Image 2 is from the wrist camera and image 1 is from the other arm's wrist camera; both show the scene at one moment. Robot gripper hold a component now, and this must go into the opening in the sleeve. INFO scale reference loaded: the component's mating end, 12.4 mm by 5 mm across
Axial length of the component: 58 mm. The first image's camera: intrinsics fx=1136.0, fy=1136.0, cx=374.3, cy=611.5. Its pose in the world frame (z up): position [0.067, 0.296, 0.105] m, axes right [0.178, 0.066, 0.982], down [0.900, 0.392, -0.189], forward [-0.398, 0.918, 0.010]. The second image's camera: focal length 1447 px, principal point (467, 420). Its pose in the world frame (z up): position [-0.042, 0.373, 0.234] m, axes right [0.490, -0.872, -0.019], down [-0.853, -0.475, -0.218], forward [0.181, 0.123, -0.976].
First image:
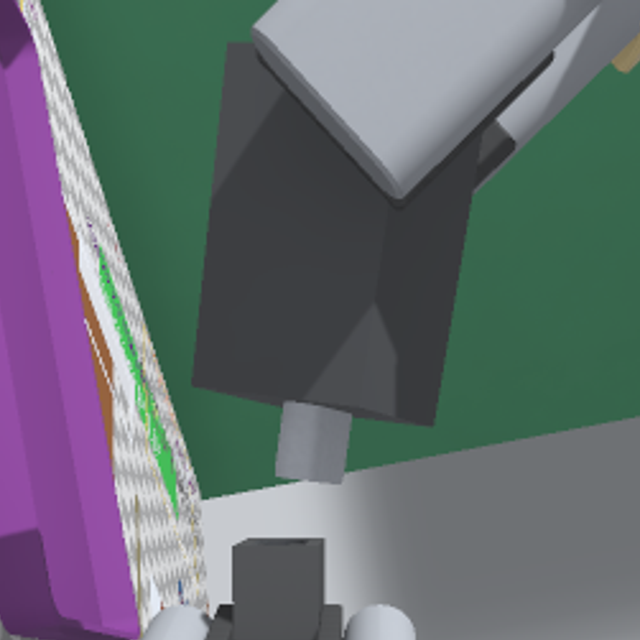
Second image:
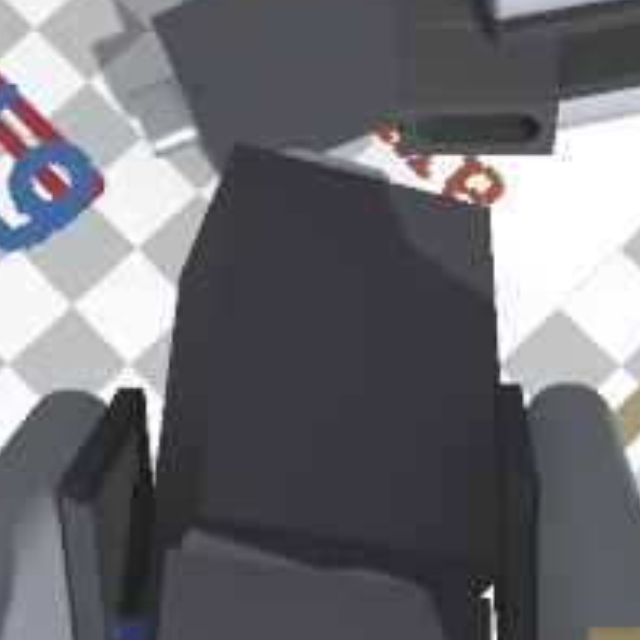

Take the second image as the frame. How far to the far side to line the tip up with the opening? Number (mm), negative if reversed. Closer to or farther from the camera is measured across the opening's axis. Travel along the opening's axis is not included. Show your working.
The second image: tip at (332, 174), opening at (477, 130)
The first image: tip at (309, 480), opening at (281, 541)
Let g be the gap along the axis, d the offset away from the second image's camera, and s the offset to the right in the second image
s ≈ -14.3 mm
In the second image it looks 3.9 mm out along the axis: 0.82 g + 0.57 d + 0.03 s = 3.9
In the first image it looks 3.3 mm across the axis (right is positive): -0.99 d - 0.11 s = 3.3
Solving: g = 6.5 mm, d = -1.7 mm
Final answer: 1.7
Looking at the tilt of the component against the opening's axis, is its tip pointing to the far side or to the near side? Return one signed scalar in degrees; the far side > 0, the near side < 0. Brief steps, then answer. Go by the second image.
Tip at (332, 174)
30 mm back along its center line: (323, 436)
If it were straight, that would be at (324, 458)
The difference has a component of 18.7 px to the near side
At about 4.32 px/mm, that's 18.7 / 4.32 = 4.3 mm
Its back end leans asin(4.3 / 30) = 8° that way, so its tip points to the far side
Final answer: 8
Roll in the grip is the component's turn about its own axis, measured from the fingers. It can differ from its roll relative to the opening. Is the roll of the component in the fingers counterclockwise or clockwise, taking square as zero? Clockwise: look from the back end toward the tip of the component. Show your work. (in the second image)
Across its tip, its midline runs from (275, 159) to (388, 188)
Square in the fingers, that would run from (273, 174) to (391, 173)
So it's rolled about 22° clockwise
Final answer: Clockwise
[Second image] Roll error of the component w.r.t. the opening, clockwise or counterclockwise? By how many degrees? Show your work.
Across its tip, its midline runs from (275, 159) to (388, 188)
Matched to the opening, that would run from (273, 174) to (391, 173)
So it's rolled about 22° clockwise
Final answer: 22 deg clockwise
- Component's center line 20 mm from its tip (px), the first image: (332, 310)
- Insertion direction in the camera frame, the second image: [-0.01, -0.92, 0.40]
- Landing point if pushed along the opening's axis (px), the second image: (334, 118)
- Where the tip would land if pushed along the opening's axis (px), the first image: (309, 535)
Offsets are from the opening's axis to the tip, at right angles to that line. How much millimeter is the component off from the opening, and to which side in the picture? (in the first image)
3.2 mm to the right
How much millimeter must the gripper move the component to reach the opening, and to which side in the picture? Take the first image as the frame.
3.2 mm to the left
